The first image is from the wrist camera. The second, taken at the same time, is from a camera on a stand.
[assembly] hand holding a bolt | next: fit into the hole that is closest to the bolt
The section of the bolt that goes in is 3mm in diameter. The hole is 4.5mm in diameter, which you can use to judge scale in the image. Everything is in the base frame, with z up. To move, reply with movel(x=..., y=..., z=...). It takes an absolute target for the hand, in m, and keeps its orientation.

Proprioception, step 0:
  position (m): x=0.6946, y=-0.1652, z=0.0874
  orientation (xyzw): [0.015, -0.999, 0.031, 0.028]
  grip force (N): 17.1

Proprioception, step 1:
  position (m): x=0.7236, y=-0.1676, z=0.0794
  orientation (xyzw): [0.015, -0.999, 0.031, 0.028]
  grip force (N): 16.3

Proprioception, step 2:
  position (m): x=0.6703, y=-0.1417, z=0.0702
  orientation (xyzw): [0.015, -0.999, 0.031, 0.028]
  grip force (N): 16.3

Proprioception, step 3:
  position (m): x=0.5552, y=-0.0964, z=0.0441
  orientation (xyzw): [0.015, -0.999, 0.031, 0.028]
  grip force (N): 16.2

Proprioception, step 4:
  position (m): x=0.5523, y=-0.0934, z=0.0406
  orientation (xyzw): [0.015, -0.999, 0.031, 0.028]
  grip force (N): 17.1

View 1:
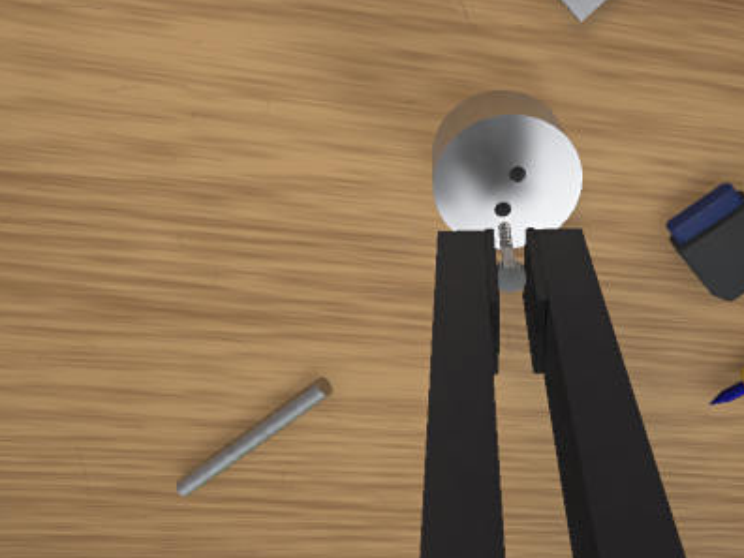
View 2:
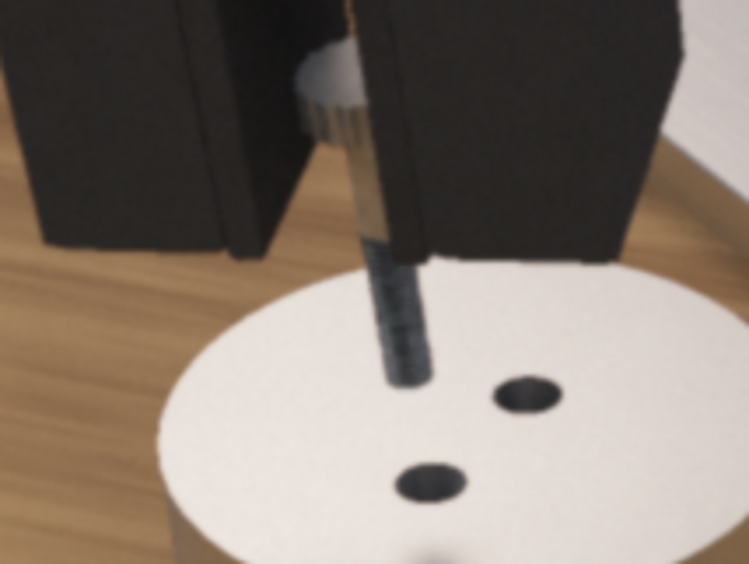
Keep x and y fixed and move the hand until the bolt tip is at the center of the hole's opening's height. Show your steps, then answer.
Now at x=0.5523, y=-0.0934, z=0.0406
Move by x=0.0000, y=0.0000, z=-0.0075
x: 0.5523 + 0.0000 = 0.5523
y: -0.0934 + 0.0000 = -0.0934
z: 0.0406 - 0.0075 = 0.0331
So: movel(x=0.5523, y=-0.0934, z=0.0331)
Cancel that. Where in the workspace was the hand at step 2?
x=0.6703, y=-0.1417, z=0.0702
